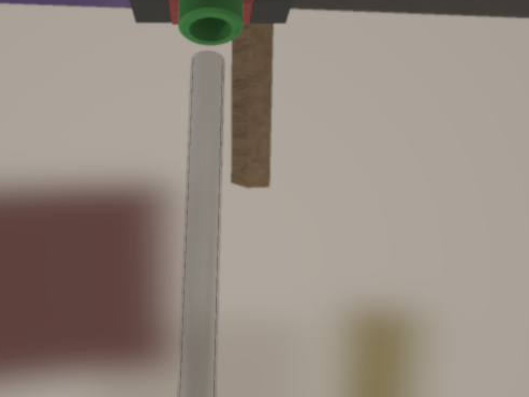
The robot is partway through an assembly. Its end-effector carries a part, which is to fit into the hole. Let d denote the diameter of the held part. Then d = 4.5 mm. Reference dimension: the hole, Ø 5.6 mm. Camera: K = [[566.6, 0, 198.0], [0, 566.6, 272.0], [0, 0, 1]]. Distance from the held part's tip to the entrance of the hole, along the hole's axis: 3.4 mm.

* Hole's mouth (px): (210, 29)
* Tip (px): (207, 61)
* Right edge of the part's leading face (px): (224, 61)
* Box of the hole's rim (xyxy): [188, 17, 232, 41]
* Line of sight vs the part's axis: 55.5°
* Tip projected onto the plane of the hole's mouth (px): (208, 36)
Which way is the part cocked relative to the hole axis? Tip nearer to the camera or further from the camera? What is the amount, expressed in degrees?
Further, 6.2°
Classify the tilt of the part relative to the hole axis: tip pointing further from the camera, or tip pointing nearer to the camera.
Further
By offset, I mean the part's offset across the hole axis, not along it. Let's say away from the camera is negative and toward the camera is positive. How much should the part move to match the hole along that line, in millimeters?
+1.6 mm
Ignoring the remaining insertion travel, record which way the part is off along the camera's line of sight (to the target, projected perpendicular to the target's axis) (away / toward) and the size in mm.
Away, 1.6 mm
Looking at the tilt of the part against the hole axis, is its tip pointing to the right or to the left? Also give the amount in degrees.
Right, 1.0°
